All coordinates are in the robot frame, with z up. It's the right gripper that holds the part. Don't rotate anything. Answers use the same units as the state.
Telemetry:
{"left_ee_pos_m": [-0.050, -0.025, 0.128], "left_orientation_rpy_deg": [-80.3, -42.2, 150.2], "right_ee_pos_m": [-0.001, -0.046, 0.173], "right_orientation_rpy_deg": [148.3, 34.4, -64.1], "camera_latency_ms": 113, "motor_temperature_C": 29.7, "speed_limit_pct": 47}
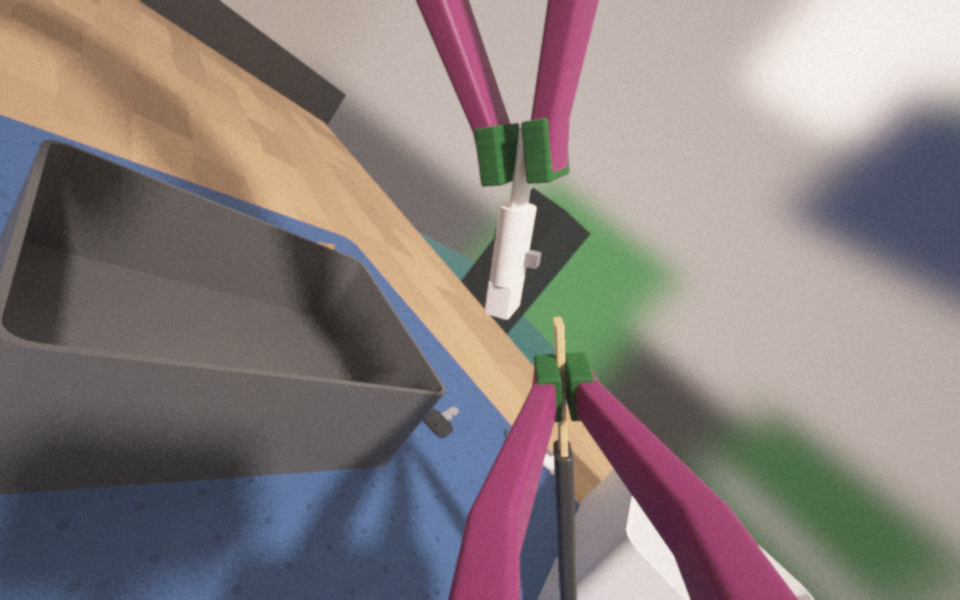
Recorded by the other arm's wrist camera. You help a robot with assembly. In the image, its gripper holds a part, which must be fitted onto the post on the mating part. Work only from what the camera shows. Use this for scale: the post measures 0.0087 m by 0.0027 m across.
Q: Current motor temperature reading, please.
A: 29.7 C
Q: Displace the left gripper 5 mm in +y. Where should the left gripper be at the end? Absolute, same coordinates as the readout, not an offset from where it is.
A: [-0.050, -0.020, 0.128]
